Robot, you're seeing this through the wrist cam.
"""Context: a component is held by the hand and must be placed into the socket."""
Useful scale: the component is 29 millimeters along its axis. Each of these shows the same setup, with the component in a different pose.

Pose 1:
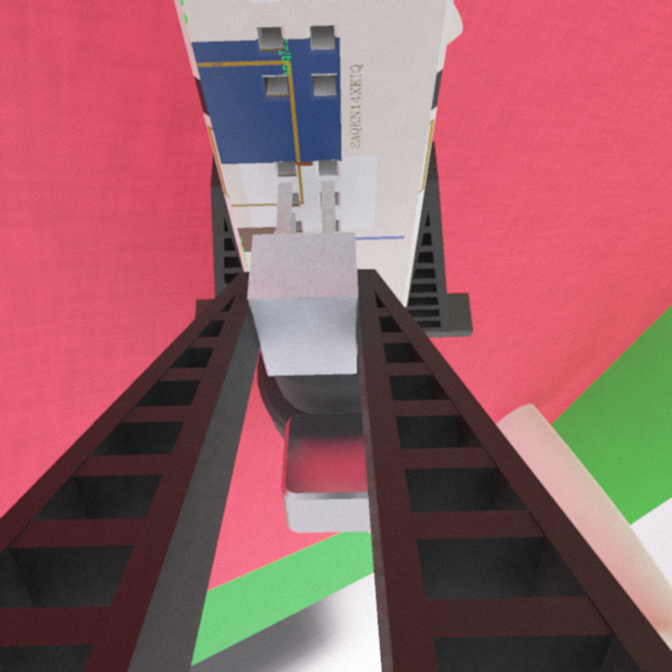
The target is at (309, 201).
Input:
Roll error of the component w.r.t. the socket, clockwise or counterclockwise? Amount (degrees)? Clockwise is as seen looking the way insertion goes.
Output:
0.0°

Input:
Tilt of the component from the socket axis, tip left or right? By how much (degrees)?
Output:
0.0°

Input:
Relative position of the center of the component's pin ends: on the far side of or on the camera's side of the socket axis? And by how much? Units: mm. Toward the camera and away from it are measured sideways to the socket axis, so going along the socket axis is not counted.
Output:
0 mm

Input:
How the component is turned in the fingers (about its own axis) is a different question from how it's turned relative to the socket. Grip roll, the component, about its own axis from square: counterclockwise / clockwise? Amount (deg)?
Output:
0.0°

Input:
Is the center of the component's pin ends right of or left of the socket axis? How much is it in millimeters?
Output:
0 mm
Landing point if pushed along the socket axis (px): (309, 201)
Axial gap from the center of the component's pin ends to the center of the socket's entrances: 4 mm

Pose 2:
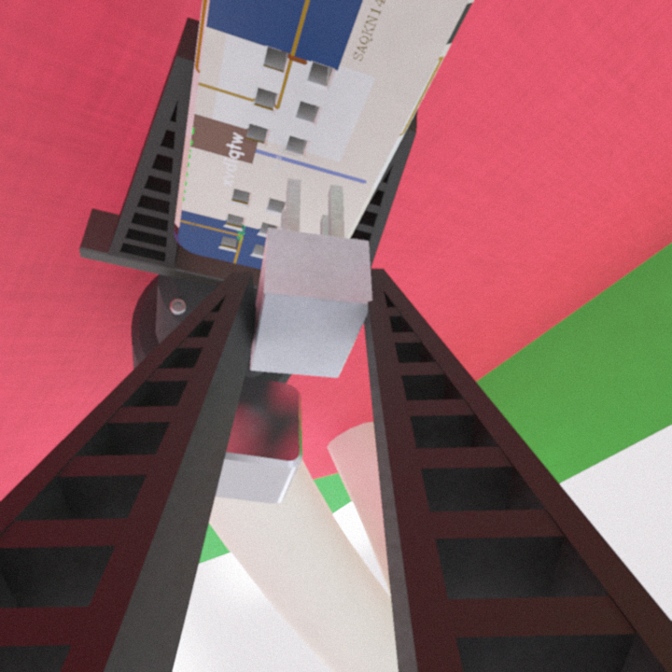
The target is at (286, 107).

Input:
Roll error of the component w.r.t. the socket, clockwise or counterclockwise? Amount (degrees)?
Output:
6.3° counterclockwise

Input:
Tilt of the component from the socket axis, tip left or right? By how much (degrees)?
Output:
2.8° left

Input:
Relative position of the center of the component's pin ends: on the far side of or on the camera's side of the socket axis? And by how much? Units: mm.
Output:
16 mm to the far side

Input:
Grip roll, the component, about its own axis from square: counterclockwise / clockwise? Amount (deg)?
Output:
13.4° clockwise

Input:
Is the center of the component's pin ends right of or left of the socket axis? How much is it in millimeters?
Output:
6 mm right
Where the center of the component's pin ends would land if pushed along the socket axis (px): (310, 177)
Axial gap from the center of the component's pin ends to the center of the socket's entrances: 11 mm

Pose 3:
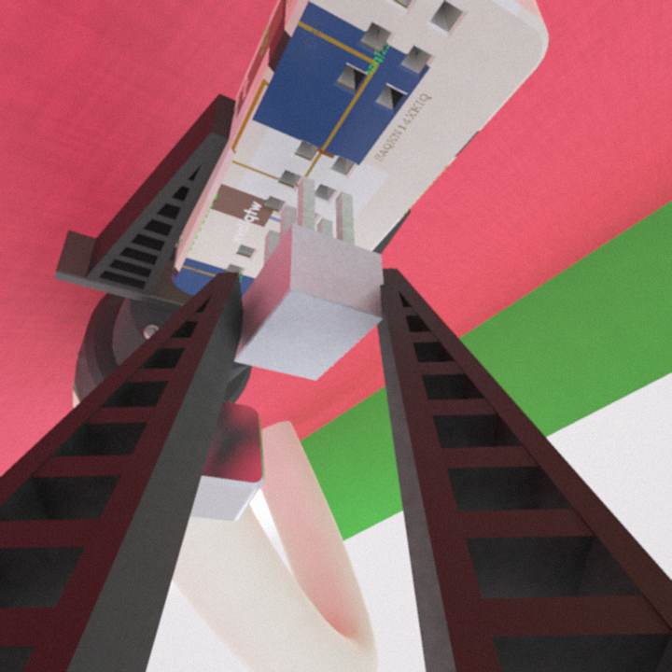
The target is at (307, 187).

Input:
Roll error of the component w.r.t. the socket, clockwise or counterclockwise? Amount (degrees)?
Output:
0.0°

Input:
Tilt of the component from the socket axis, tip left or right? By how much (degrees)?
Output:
0.0°

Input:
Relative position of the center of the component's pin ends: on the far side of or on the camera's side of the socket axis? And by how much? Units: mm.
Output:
0 mm

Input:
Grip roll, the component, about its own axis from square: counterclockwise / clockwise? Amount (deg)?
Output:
29.7° clockwise

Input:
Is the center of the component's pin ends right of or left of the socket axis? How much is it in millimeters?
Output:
0 mm
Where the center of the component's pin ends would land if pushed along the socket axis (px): (307, 186)
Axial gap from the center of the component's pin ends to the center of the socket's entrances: 9 mm
